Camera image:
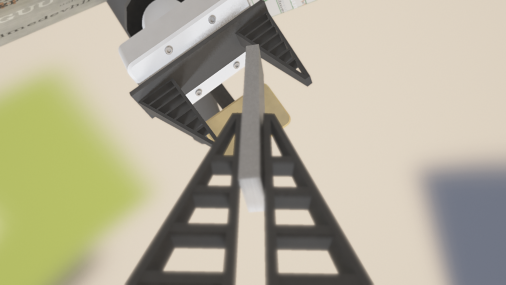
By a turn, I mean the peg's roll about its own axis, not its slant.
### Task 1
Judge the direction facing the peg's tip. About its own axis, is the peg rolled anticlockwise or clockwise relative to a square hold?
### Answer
Clockwise
